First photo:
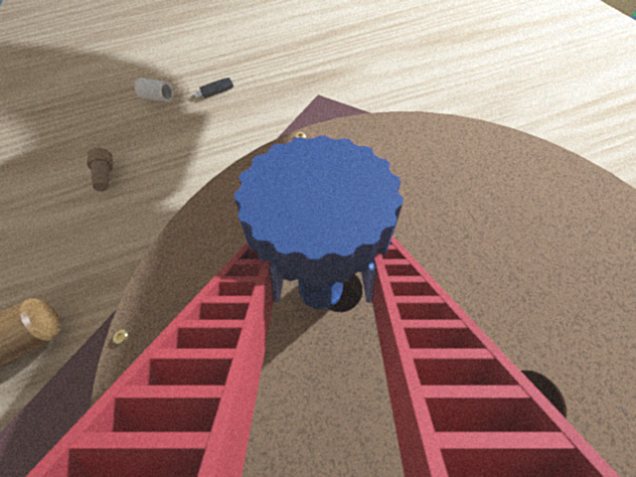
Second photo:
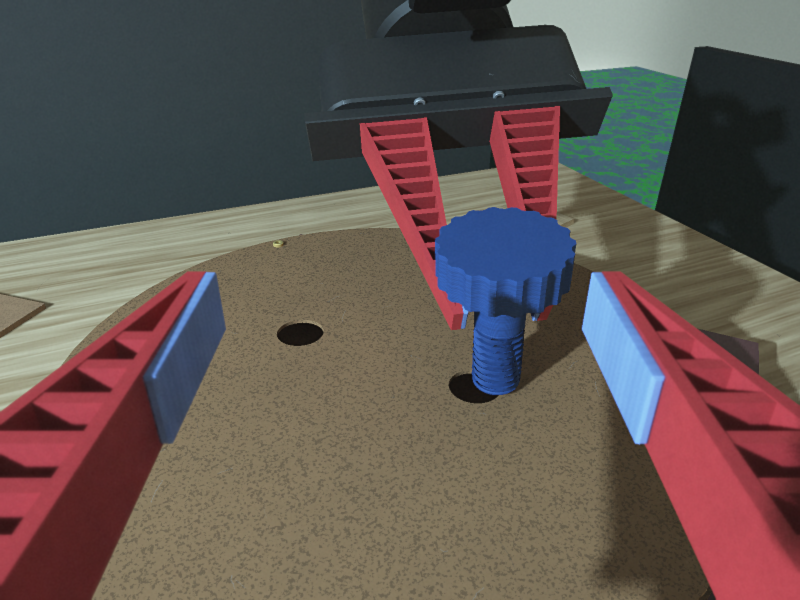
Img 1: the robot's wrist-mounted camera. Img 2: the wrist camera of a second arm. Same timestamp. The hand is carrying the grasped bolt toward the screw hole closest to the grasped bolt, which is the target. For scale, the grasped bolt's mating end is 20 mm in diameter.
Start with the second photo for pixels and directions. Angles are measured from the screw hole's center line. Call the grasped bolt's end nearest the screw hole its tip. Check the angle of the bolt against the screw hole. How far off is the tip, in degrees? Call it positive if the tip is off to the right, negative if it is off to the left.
+2°
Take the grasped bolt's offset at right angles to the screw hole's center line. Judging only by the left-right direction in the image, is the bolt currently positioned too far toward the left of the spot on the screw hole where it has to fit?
No
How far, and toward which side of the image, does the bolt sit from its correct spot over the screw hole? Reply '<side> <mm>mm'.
right 8.2mm
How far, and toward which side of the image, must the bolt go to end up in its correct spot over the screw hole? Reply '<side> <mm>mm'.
left 8.2mm
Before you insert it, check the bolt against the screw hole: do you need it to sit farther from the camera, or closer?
Closer
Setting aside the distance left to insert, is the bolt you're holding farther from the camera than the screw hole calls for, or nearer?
Farther
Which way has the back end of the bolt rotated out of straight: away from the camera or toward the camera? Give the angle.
Toward the camera, 7°
